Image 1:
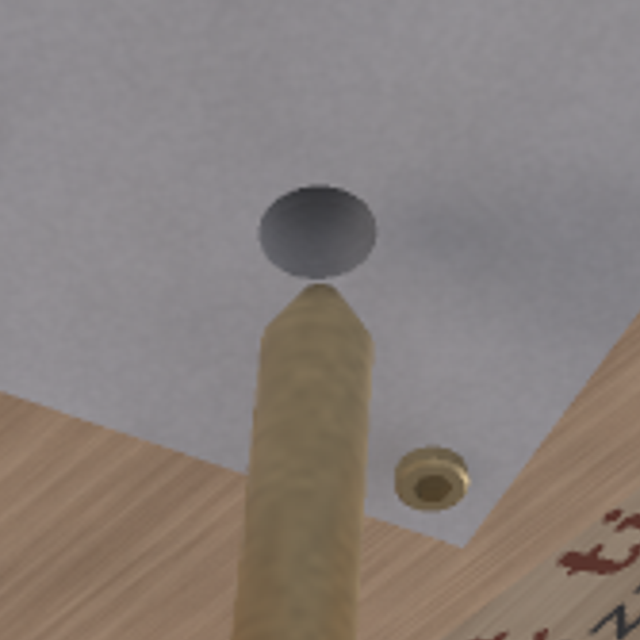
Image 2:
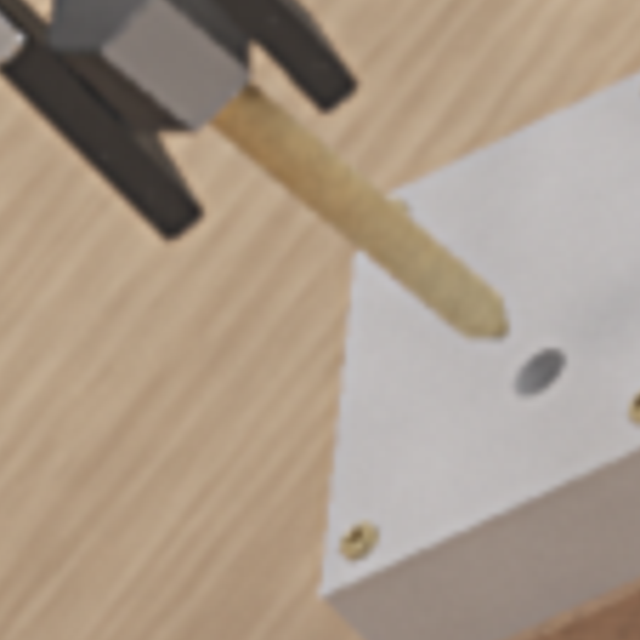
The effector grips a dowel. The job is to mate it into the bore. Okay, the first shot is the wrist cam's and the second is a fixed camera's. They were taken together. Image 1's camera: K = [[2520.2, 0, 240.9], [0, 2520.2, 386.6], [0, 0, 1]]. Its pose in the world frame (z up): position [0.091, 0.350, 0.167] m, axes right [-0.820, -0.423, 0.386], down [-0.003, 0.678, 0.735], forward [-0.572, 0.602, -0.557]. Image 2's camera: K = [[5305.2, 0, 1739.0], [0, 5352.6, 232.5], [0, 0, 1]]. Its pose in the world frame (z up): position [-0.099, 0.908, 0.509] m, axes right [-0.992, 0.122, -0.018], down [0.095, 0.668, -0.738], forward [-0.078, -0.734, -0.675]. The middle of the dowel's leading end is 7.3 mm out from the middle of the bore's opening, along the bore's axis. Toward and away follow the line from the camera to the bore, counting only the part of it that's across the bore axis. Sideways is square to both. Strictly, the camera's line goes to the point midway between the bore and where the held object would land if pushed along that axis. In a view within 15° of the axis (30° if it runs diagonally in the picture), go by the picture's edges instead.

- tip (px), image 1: (320, 297)
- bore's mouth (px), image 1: (317, 233)
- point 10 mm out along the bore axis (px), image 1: (321, 335)
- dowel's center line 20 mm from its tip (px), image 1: (300, 553)
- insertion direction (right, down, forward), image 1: [0.00, -0.66, 0.75]
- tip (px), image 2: (501, 331)
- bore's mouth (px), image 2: (539, 372)
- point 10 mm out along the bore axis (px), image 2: (489, 320)
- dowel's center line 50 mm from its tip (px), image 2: (227, 100)
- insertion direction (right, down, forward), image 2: [0.44, 0.63, 0.64]
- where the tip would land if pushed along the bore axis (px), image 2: (537, 369)
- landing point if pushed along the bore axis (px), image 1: (318, 224)
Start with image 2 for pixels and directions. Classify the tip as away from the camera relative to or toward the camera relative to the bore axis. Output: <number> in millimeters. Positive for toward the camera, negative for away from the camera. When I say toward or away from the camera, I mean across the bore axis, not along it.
-0.7
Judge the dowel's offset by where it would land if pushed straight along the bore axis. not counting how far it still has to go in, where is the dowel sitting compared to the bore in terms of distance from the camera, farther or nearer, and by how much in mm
farther, 0.7 mm
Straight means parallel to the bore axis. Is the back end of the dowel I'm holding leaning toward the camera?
Yes.
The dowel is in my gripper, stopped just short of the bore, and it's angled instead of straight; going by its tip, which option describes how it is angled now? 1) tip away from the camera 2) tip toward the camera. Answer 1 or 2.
1
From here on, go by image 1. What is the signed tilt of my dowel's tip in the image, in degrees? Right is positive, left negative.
5°
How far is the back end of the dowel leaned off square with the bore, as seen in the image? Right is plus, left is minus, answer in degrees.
-5°
